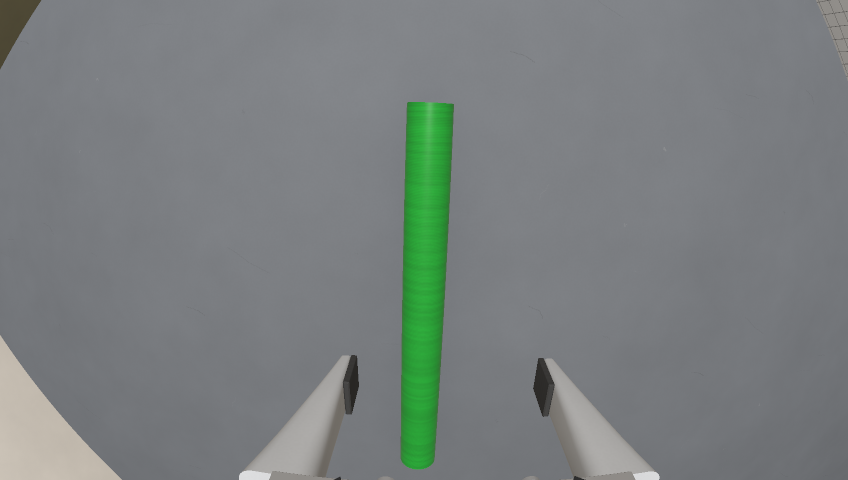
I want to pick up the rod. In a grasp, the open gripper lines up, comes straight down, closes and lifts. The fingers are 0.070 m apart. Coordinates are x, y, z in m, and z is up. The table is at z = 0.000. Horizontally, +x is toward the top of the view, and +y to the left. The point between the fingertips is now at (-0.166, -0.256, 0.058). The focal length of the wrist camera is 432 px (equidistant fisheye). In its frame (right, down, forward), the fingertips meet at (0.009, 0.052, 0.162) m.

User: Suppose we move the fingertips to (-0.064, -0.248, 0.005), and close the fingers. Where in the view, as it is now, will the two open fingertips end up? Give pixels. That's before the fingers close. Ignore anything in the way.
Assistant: (349, 102) and (506, 106)

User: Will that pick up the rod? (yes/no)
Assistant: yes

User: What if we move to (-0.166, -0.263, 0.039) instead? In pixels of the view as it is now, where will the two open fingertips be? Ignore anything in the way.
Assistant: (381, 346) and (541, 348)

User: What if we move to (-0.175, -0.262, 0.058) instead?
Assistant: (373, 390) and (545, 391)

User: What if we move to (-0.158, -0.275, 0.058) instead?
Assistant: (407, 356) and (583, 355)

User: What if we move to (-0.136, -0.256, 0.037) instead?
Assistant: (361, 282) and (531, 285)

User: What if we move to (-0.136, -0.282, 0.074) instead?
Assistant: (423, 324) and (623, 323)

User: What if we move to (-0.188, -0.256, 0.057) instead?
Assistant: (362, 413) and (528, 415)

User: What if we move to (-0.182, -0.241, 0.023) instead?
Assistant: (340, 357) and (486, 362)
